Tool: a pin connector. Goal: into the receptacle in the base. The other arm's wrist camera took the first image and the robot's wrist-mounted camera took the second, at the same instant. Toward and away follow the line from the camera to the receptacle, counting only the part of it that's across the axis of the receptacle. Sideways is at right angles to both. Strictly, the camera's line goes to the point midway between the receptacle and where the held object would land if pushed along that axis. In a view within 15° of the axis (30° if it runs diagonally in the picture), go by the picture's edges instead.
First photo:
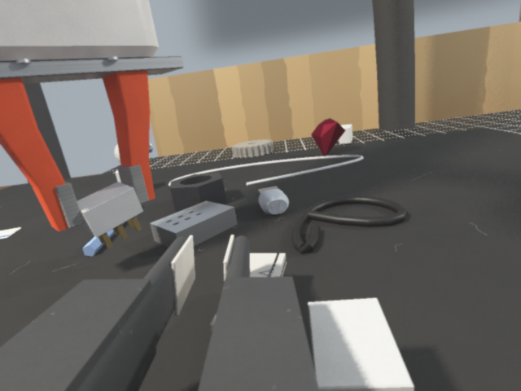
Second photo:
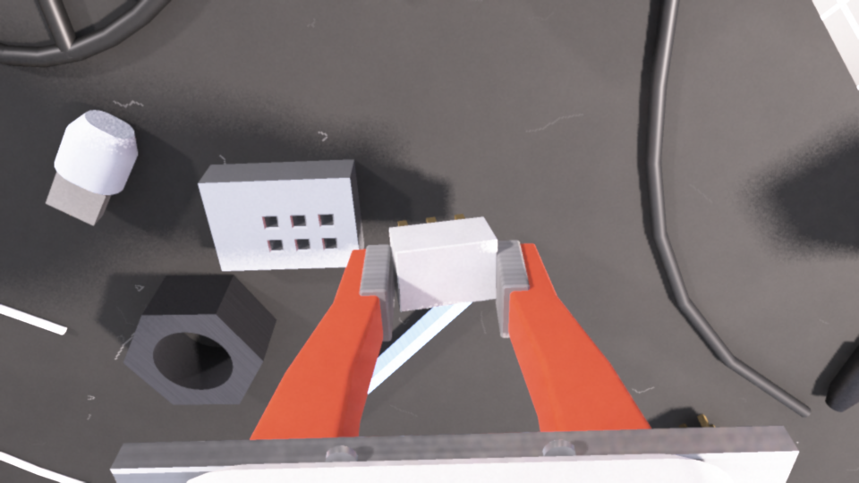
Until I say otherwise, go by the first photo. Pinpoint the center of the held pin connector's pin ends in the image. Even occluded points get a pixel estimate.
[121, 235]
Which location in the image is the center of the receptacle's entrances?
[183, 217]
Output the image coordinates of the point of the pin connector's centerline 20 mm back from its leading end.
[105, 203]
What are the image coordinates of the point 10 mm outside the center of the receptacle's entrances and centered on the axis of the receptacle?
[180, 201]
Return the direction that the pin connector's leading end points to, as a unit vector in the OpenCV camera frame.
[0.18, 0.86, 0.47]
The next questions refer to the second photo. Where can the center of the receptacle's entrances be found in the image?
[300, 233]
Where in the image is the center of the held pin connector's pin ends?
[431, 234]
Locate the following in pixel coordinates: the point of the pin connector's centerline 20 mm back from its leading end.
[444, 268]
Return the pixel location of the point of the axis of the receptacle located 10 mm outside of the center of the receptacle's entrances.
[294, 252]
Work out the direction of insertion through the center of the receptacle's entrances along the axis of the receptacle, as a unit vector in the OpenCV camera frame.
[0.00, -0.54, 0.84]
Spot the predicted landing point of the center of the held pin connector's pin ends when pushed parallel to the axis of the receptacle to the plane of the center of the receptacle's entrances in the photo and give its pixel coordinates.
[431, 226]
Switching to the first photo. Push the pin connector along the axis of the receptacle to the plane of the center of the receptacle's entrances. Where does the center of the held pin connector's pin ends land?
[123, 242]
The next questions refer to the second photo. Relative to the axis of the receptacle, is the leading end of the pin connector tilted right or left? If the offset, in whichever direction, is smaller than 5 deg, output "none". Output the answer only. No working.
left
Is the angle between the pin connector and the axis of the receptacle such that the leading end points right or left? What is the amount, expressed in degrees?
left, 8 deg
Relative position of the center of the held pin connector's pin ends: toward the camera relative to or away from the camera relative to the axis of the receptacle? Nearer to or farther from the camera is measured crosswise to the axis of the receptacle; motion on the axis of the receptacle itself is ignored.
toward
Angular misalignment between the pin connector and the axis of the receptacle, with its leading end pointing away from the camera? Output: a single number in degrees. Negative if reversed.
8
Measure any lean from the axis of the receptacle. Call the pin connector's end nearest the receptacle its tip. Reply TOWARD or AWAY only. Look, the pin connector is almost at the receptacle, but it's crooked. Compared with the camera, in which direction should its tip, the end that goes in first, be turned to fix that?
TOWARD
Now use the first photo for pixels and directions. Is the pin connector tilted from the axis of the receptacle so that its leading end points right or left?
right
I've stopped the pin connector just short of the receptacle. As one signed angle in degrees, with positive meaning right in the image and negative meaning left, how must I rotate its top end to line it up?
7°
